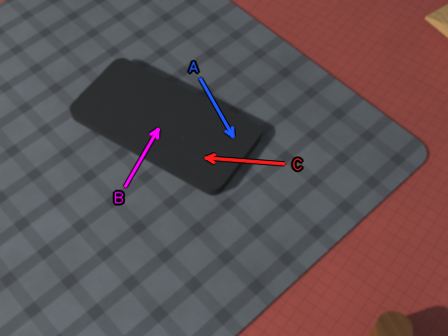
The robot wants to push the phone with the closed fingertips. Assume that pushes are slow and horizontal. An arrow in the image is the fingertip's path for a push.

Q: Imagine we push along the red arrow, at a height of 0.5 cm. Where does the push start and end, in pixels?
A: From (283, 163) to (206, 158)

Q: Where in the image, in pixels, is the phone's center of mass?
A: (164, 122)

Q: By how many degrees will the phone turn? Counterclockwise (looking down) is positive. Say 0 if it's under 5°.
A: -8
